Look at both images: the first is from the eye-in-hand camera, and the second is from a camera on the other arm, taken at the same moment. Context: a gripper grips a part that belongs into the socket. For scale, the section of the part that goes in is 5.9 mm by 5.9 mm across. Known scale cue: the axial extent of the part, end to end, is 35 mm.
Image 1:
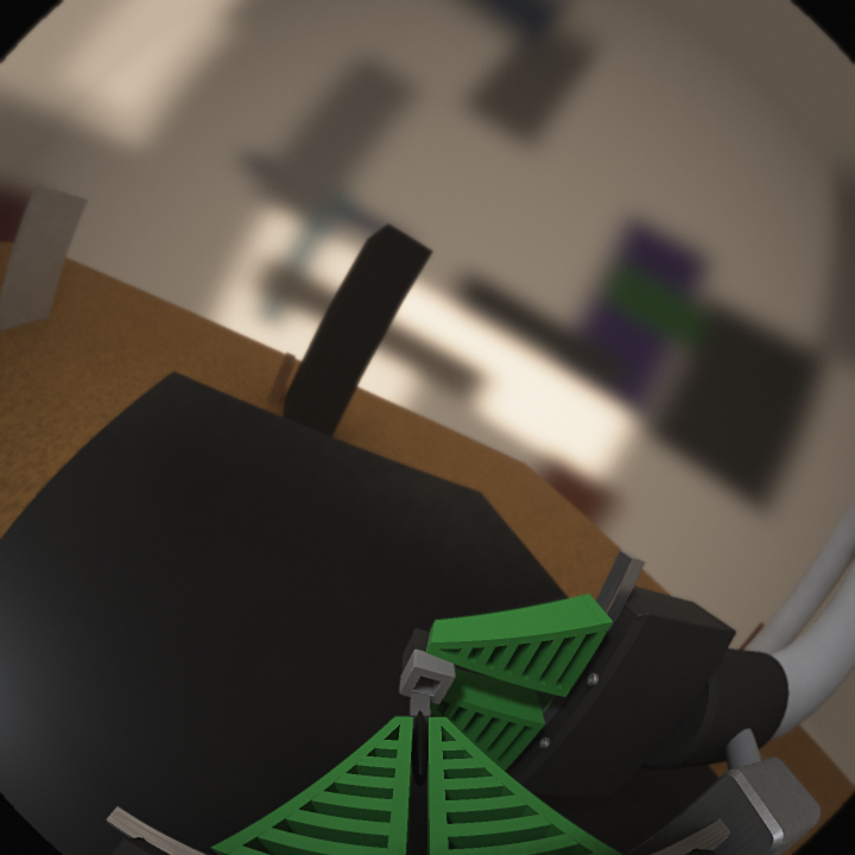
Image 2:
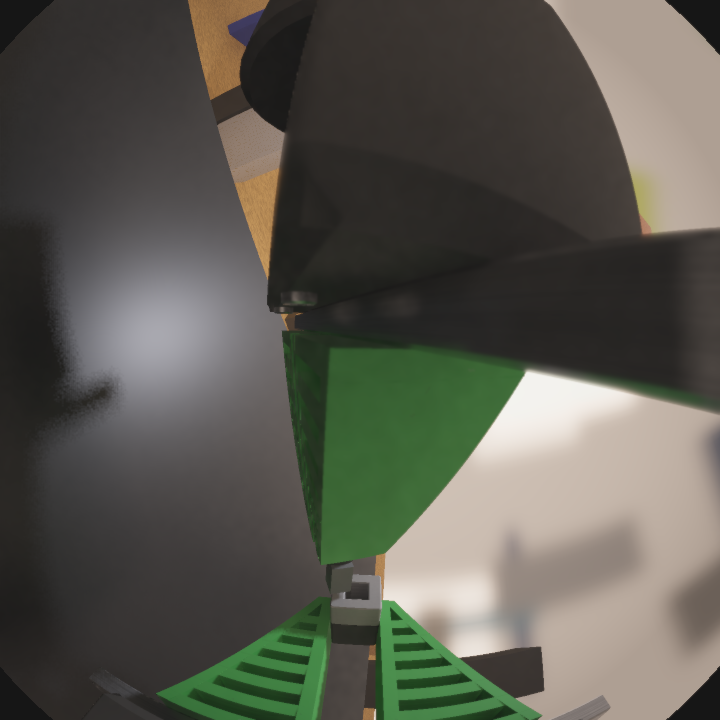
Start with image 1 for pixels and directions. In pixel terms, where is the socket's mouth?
[427, 686]

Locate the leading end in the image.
[420, 699]

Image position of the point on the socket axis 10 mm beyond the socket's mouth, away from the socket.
[427, 706]

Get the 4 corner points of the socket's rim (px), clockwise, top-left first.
[421, 676], [440, 682], [433, 695], [413, 690]

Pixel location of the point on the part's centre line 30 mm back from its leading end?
[420, 766]

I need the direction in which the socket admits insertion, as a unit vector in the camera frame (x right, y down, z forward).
[0.00, 0.01, 1.00]

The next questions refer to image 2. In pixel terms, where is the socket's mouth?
[356, 590]

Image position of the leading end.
[337, 585]

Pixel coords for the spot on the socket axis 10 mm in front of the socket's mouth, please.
[358, 569]

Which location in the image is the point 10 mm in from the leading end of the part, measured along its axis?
[339, 564]

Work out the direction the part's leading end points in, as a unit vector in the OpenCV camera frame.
[-0.10, 0.99, 0.11]

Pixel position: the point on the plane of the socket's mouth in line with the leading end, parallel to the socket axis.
[337, 588]

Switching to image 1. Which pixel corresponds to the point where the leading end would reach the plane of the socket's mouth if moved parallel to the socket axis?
[420, 697]

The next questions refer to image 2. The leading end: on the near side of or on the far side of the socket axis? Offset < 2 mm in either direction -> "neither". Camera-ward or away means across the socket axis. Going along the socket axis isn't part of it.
neither

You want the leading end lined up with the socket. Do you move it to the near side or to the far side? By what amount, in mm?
near side, 1 mm

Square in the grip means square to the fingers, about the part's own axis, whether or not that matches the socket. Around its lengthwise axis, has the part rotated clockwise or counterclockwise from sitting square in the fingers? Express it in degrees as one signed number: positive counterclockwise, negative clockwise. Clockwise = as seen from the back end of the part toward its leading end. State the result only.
0

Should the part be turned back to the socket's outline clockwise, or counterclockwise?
clockwise

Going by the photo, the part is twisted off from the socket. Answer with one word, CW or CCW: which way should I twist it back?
CW
